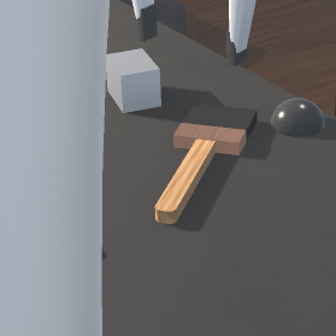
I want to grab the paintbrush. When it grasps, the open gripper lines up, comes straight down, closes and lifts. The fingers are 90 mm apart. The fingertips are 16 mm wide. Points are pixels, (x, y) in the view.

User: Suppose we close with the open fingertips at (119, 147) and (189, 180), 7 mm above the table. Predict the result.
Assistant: A finger hits the paintbrush on the way in.
